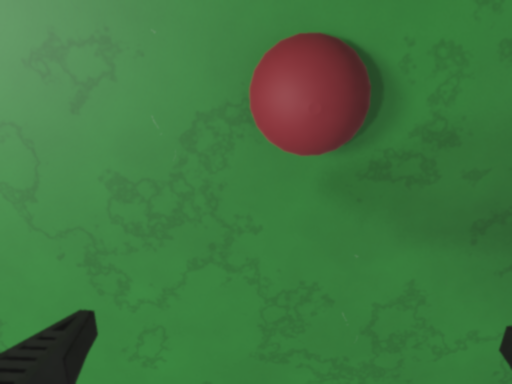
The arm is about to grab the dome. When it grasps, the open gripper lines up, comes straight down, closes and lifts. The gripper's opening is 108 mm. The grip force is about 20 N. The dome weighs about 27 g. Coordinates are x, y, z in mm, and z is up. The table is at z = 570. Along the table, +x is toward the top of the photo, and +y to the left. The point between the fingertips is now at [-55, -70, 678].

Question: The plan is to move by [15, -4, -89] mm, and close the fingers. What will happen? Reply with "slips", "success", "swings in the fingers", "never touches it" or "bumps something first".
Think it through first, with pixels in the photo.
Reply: Open fingertips: [176, 162] and [417, 170]
Their height above the table: 19 mm
Way in: clear.
Between the pads: nothing. They close 4 mm to the side of it.
Answer: never touches it
